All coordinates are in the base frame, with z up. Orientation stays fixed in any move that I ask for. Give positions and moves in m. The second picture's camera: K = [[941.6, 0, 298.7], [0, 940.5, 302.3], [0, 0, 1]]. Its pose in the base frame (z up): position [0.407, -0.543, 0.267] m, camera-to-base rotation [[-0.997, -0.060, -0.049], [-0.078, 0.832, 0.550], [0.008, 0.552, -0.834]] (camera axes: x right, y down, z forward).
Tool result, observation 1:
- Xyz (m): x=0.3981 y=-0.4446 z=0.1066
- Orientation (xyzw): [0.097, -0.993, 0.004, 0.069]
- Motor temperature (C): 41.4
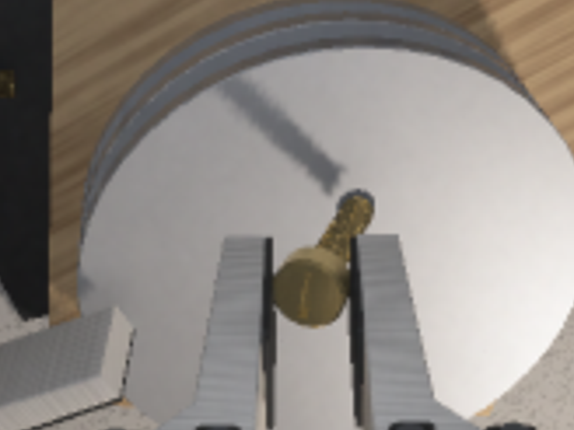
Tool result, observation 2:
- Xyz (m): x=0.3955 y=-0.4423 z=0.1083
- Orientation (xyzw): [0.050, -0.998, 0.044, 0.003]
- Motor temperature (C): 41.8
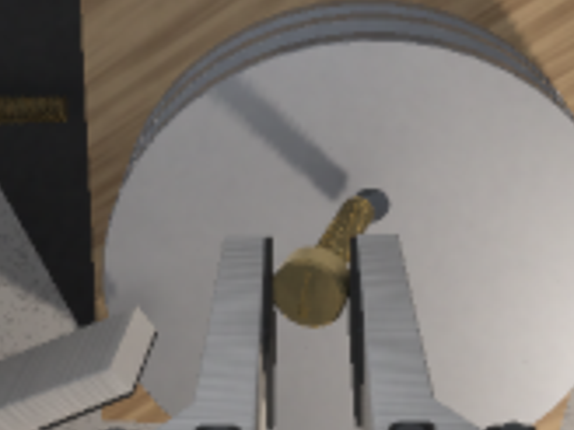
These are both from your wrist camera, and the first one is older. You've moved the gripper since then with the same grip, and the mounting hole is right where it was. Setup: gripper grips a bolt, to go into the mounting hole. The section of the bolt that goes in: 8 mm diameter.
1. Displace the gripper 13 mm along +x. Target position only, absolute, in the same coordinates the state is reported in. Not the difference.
x=0.4085 y=-0.4423 z=0.1083
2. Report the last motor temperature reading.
41.8 C
